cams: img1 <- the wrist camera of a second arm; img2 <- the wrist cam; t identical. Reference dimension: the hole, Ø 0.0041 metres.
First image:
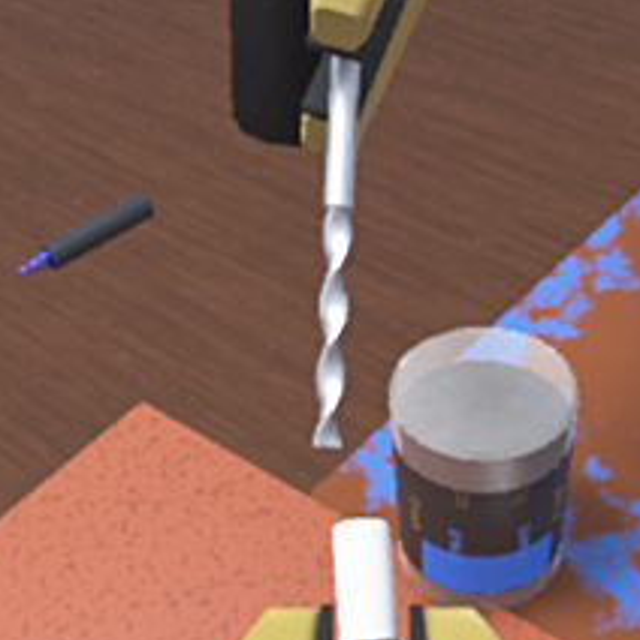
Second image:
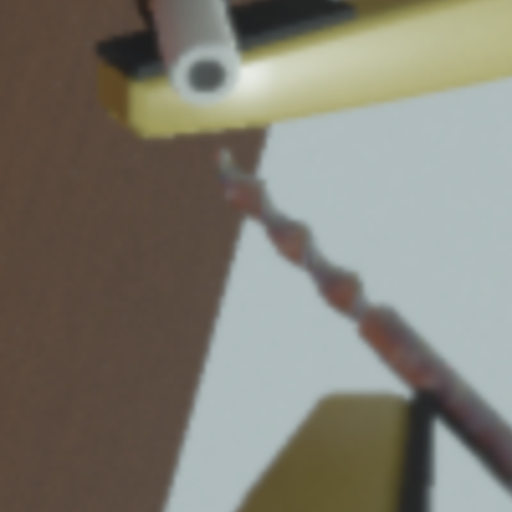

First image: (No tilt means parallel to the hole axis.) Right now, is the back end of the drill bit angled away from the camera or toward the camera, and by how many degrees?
Toward the camera, 15 degrees
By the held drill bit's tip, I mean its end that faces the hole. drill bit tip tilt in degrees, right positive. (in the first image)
-7
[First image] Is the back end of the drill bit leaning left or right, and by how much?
Right, 7°
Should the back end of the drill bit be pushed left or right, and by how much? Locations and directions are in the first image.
Left, 7°
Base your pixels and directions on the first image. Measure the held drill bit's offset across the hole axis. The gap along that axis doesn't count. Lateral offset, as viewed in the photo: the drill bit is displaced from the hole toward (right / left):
Left
